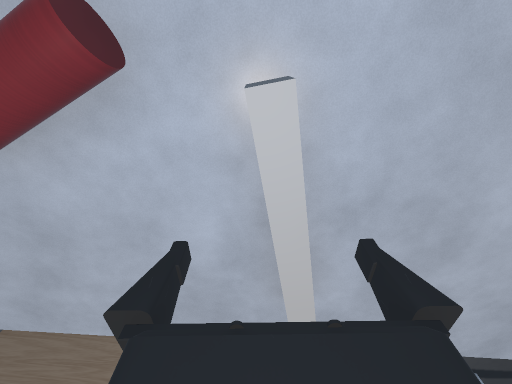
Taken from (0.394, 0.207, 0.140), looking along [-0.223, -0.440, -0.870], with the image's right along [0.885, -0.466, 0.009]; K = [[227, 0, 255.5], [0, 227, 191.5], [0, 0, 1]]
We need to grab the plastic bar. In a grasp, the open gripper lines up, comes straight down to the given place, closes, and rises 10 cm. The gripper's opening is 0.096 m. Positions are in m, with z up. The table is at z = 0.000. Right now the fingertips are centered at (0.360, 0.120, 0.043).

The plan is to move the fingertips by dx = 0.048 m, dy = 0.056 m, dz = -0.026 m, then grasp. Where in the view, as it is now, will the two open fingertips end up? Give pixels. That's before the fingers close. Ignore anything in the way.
(214, 112) and (399, 110)

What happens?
It's held firmly, and lifts cleanly.

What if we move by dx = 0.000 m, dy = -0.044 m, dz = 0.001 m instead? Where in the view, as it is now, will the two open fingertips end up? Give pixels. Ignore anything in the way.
(229, 295) and (375, 293)

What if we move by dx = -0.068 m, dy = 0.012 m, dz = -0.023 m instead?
(108, 249) and (244, 248)

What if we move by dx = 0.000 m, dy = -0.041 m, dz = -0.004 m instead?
(227, 286) and (370, 284)
